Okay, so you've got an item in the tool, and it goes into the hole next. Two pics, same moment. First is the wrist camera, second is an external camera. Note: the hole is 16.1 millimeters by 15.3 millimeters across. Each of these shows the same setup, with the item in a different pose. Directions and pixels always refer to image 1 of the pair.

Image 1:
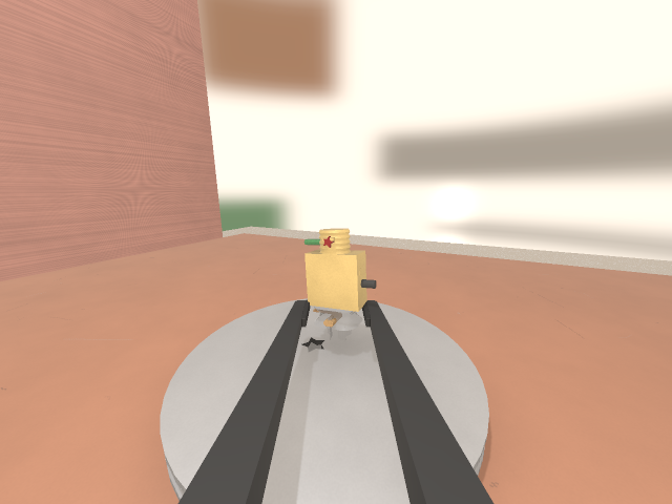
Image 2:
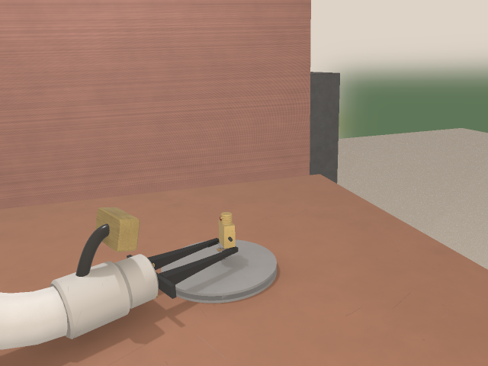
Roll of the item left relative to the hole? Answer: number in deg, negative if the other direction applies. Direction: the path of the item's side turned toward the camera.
24
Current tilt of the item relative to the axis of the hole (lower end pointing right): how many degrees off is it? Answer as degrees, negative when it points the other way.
2
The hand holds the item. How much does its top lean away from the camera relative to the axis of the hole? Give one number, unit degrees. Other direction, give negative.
5
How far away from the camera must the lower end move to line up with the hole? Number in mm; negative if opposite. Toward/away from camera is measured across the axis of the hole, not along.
1.7
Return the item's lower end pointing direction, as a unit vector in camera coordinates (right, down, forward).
[0.05, 0.99, 0.16]

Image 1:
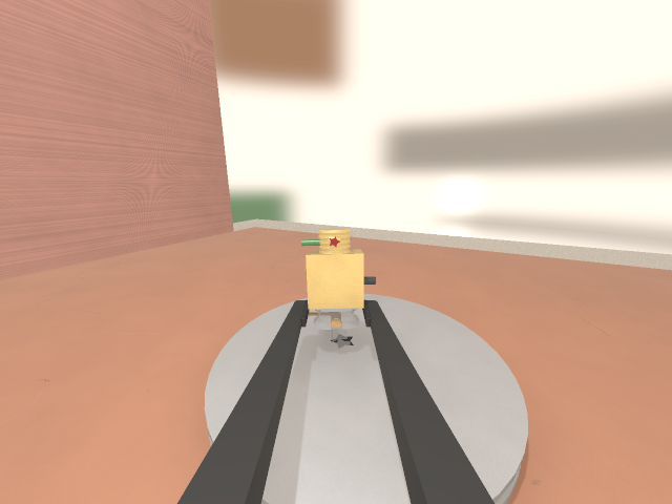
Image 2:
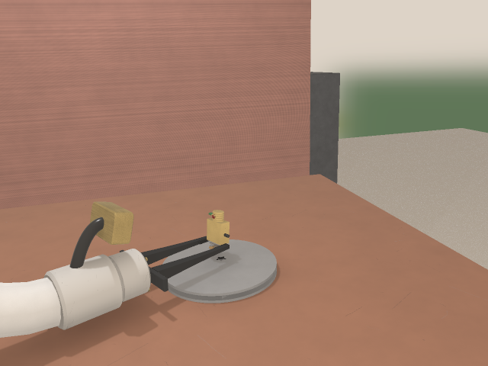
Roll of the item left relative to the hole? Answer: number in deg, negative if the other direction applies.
-1
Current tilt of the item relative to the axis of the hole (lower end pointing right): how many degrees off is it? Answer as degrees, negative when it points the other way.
1
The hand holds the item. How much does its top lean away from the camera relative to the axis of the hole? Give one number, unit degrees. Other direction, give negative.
6
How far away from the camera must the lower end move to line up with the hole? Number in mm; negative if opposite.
3.2
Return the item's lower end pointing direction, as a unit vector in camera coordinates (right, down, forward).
[0.02, 0.99, 0.16]

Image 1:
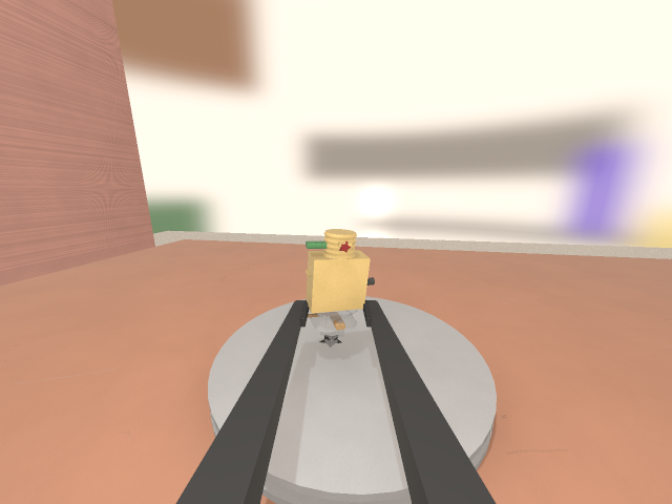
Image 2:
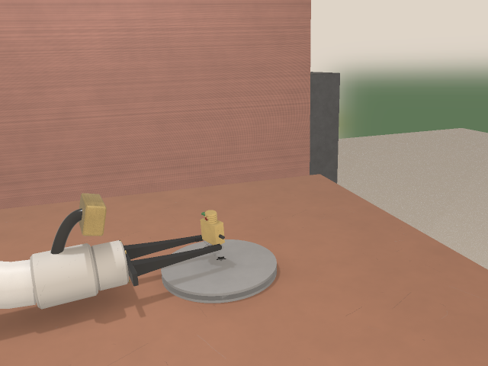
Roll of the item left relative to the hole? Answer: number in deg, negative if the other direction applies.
-2
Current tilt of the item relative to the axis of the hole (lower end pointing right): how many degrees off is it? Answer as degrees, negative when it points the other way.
-4
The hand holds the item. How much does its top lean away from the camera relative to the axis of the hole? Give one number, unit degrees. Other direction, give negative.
-3
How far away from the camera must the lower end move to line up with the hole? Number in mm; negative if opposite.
9.9
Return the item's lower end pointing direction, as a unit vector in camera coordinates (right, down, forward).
[-0.08, 0.95, 0.30]

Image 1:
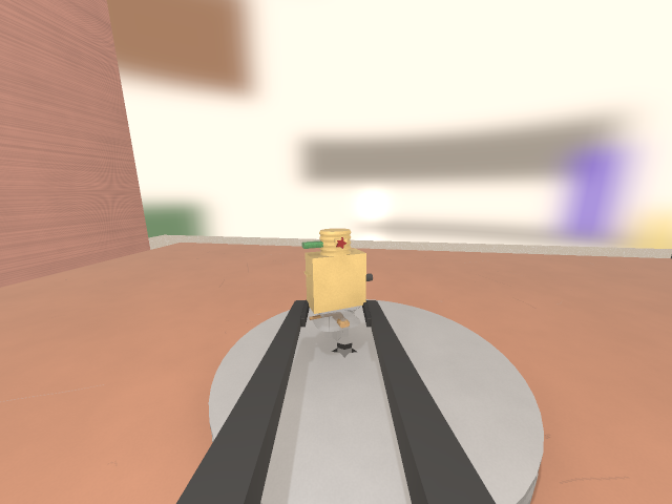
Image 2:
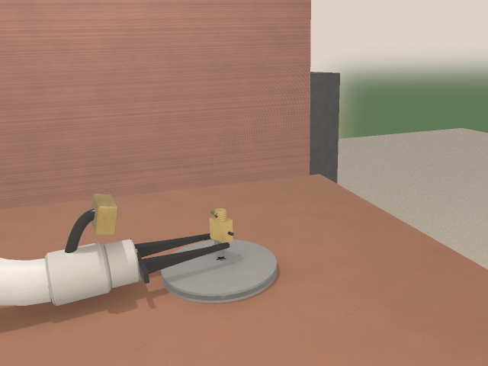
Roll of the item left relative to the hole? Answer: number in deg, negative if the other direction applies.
-5
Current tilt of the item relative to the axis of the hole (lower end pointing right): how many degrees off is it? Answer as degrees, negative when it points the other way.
0
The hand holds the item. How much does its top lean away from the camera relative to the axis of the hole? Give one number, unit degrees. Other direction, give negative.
1
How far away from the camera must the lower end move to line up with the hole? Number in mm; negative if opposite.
-4.1
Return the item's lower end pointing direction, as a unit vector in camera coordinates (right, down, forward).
[0.01, 0.98, 0.22]

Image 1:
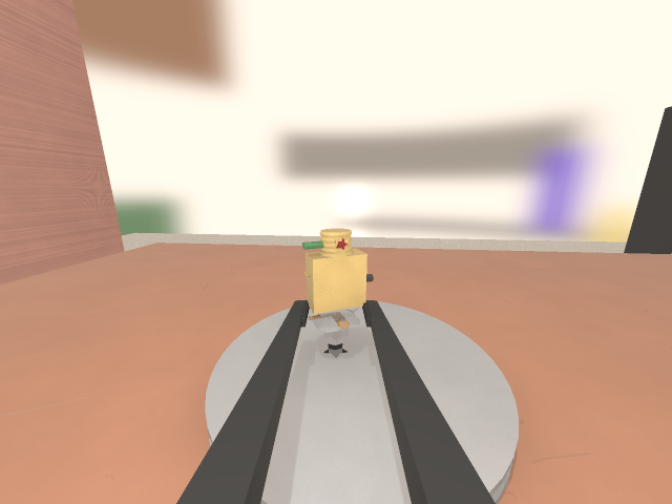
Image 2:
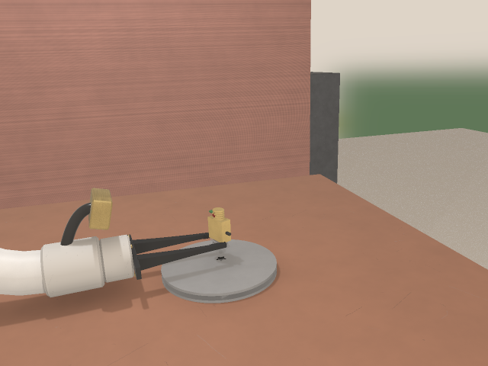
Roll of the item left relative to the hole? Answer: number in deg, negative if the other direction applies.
0
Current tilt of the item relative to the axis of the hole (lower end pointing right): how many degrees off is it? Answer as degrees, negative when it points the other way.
0
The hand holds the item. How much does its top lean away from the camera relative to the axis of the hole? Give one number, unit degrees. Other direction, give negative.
0
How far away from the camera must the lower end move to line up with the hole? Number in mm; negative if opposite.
0.0
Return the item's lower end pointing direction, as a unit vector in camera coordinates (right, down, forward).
[0.00, 0.97, 0.24]
